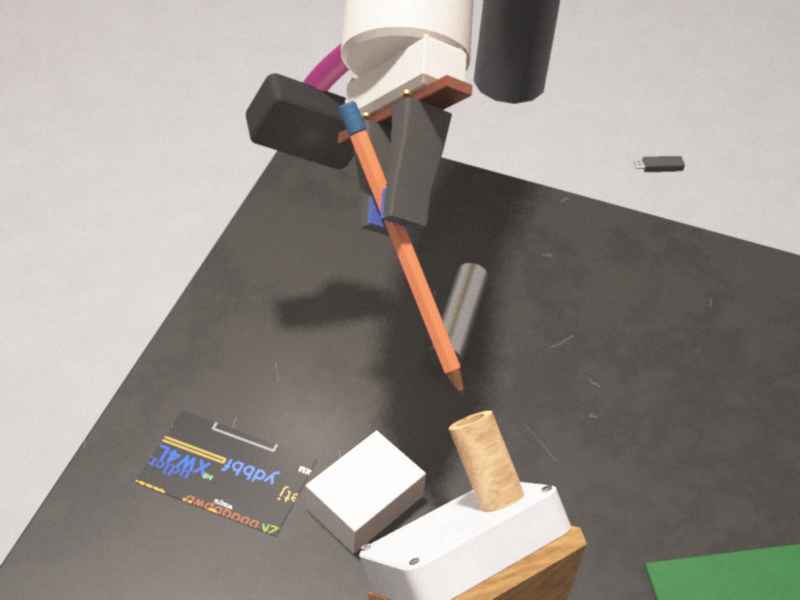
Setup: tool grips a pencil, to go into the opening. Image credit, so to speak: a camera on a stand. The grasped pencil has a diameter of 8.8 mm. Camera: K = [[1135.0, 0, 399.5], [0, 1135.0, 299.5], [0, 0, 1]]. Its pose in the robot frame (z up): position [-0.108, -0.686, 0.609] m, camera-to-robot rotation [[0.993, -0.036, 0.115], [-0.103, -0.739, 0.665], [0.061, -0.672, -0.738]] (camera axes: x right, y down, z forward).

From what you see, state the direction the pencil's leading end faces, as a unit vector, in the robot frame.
[0.34, -0.68, -0.65]
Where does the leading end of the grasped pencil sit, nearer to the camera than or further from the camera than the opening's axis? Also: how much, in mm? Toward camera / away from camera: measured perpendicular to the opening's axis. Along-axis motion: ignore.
Unclear from this view: probably between 4.0 mm nearer and 7.0 mm further. I'd look again from closer, or from another side.
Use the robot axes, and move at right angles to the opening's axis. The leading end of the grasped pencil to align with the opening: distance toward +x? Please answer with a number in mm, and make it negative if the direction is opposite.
-0.9
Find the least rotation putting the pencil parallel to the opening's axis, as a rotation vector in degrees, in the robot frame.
[0, 0, 0]
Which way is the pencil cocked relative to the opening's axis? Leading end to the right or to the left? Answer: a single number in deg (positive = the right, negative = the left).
0
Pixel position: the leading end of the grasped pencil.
(463, 396)
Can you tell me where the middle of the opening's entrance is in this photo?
(470, 420)
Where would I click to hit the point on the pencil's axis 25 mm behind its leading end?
(444, 348)
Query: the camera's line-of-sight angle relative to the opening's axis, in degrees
79
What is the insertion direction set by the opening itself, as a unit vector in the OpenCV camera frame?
[0.37, 0.93, 0.07]
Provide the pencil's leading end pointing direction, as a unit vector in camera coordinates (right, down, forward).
[0.37, 0.93, 0.07]
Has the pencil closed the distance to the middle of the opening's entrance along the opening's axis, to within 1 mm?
No
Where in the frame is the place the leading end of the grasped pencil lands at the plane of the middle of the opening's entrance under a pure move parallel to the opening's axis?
(472, 419)
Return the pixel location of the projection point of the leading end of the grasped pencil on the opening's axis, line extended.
(461, 397)
